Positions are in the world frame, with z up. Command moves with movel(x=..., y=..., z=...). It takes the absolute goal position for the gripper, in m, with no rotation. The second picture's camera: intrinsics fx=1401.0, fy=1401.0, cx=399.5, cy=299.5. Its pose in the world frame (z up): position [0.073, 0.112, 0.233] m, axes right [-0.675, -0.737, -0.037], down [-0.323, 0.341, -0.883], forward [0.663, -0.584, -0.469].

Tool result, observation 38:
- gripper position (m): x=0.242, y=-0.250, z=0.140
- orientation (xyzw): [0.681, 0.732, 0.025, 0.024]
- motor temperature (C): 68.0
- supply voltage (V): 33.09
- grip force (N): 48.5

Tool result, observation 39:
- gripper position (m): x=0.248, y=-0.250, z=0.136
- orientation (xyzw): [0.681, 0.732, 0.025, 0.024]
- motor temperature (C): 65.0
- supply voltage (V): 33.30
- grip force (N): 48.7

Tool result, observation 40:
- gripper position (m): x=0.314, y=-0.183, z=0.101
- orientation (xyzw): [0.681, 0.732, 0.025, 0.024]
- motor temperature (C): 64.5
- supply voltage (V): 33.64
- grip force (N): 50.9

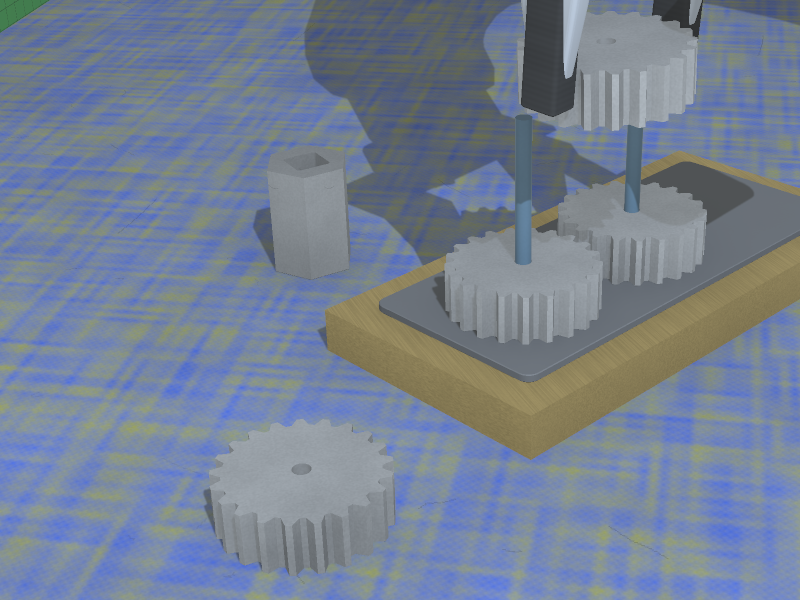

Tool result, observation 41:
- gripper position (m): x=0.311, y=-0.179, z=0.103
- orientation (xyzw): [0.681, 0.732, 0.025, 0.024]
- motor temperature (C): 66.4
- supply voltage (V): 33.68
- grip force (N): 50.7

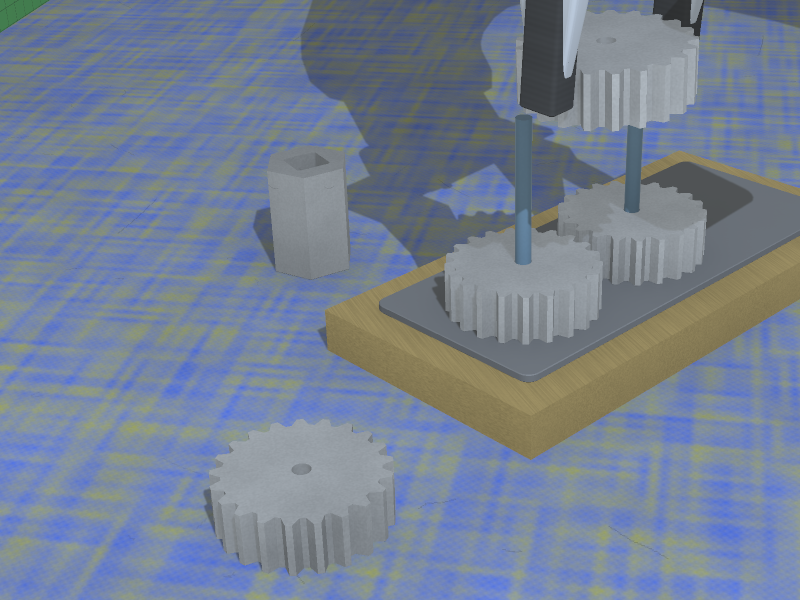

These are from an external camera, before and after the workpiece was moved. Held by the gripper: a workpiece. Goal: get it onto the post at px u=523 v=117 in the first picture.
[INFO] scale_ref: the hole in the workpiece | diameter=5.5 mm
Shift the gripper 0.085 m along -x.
movel(x=0.226, y=-0.179, z=0.103)
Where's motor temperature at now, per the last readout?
66.4 C
